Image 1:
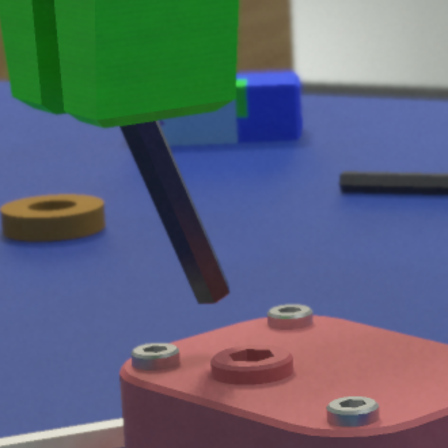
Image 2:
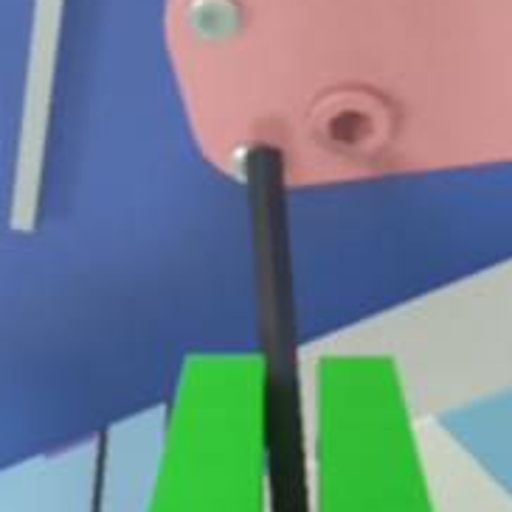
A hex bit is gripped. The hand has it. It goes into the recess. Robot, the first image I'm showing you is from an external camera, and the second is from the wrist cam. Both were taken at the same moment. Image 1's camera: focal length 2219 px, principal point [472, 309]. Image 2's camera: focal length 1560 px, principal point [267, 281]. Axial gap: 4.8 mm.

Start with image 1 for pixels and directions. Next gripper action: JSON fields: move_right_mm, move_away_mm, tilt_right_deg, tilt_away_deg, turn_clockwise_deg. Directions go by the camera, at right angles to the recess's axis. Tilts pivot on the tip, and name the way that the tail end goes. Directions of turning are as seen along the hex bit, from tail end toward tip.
{"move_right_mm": 3.7, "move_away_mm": -8.2, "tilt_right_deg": 17, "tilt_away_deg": 16, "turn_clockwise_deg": -10}
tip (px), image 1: [214, 295]
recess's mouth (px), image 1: [251, 355]
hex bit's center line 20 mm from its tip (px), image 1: [147, 143]
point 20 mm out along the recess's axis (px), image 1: [241, 173]
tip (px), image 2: [263, 152]
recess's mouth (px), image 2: [351, 127]
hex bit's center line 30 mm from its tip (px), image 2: [284, 444]
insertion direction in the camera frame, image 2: [0.01, -0.74, 0.67]
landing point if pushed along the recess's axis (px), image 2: [263, 120]
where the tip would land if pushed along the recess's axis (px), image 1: [216, 336]
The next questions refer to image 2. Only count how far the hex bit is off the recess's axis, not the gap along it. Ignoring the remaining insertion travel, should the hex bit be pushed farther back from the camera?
Yes.
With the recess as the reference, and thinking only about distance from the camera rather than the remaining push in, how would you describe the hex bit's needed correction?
Further from the camera
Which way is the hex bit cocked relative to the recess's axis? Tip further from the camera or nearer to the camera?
nearer
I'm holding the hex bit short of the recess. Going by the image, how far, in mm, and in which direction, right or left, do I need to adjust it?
9 mm, right
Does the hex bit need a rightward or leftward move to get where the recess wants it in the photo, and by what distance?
Rightward, 9 mm
